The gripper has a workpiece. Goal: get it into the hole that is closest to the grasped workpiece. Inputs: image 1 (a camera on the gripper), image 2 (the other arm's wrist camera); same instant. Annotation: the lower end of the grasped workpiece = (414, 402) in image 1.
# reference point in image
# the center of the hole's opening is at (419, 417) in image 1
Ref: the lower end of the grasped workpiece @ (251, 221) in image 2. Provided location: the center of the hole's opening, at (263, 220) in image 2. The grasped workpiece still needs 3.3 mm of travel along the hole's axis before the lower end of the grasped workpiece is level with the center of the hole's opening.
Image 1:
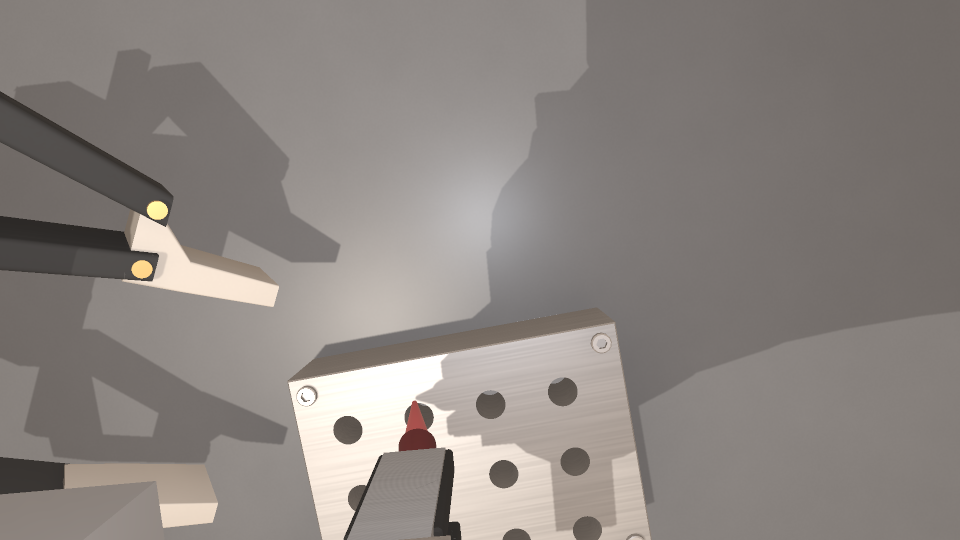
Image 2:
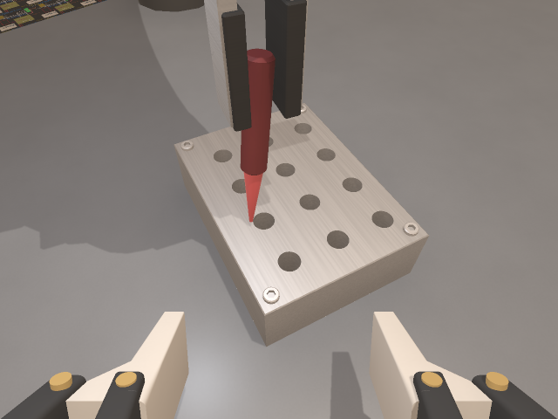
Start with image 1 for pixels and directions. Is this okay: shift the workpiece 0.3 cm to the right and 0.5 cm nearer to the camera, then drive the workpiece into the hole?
Not yet. That move goes the wrong way. Tilt the workpiece's rear end 9.7 degrees to the left and 4.3 degrees nearer to the camera, pivoting on its tip. Move the workpiece 0.3 cm to the right and 0.5 cm further from the camera. Then push it straight in.
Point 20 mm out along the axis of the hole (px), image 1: (411, 440)
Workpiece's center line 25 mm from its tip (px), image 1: (417, 441)
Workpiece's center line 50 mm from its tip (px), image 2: (256, 110)
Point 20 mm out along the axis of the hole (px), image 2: (262, 189)
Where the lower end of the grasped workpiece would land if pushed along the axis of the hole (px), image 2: (251, 225)
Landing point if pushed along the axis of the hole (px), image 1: (415, 399)
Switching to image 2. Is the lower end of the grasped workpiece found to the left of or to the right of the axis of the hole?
Left
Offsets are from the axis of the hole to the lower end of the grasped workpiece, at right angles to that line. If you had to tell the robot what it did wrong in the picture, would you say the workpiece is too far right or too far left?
I'd say it's too far left.
